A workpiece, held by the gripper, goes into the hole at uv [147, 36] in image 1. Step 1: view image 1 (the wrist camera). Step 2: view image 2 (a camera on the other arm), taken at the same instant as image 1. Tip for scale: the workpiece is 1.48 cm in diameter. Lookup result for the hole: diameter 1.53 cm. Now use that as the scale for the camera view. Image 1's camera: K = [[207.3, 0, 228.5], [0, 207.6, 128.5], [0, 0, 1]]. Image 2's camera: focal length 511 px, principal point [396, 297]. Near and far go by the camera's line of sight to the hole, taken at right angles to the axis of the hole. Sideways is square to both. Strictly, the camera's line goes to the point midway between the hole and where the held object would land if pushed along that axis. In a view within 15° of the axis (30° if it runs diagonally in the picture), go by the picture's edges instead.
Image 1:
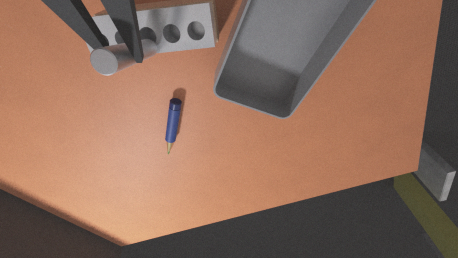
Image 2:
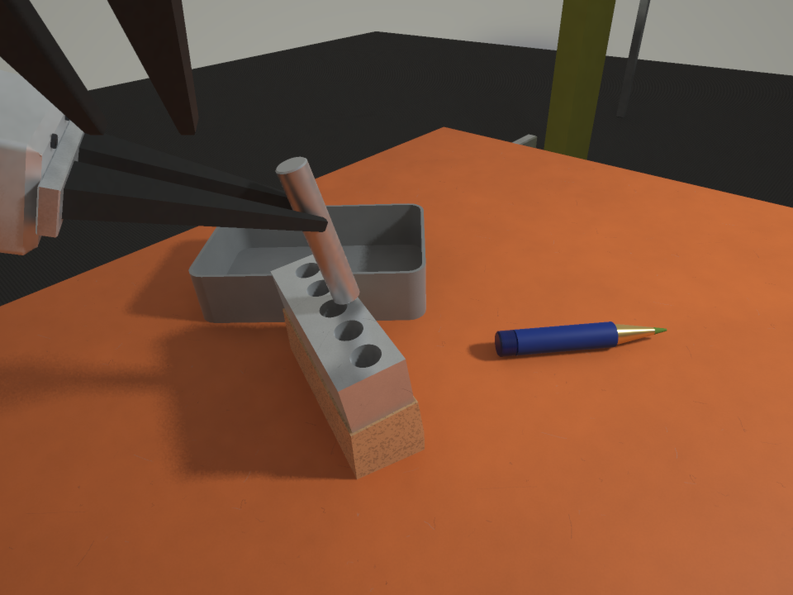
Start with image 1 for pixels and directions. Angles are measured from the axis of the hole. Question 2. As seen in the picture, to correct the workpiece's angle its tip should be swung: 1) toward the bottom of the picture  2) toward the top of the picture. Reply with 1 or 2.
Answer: 2
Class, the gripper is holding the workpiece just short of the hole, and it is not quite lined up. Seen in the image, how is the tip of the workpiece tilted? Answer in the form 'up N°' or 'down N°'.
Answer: down 4.6°
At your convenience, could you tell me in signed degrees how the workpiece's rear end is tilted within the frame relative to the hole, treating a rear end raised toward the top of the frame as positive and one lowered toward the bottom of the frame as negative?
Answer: +4.6°
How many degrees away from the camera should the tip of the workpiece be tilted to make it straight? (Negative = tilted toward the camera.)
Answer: -3.8°
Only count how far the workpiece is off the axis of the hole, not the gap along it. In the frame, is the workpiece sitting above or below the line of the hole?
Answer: Below
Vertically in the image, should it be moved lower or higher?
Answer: Higher
